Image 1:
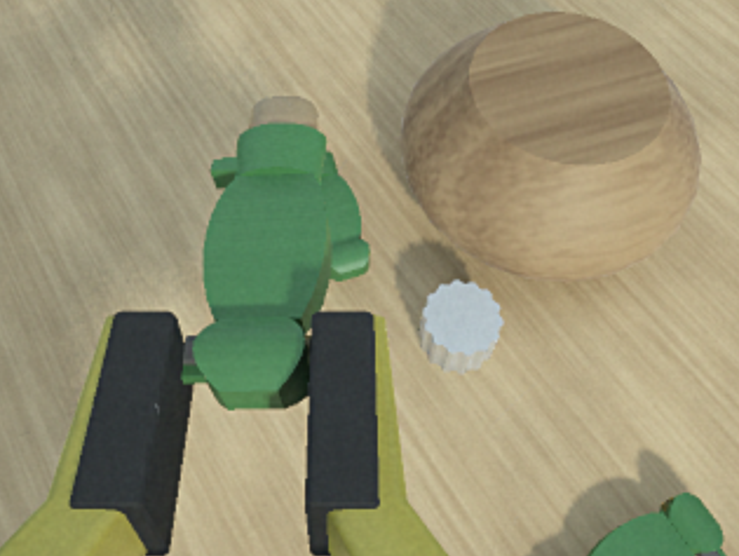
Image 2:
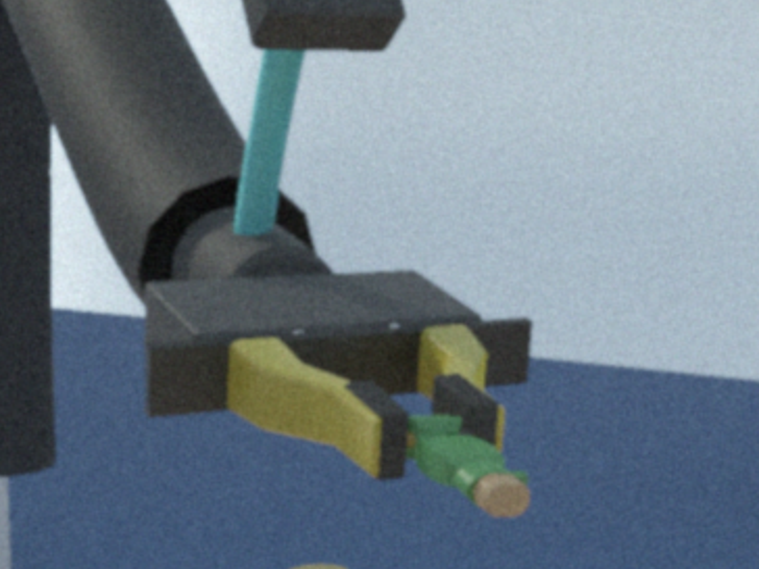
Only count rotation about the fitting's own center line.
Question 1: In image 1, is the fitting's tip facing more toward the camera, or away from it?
away
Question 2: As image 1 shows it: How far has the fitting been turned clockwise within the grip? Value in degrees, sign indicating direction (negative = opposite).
-6
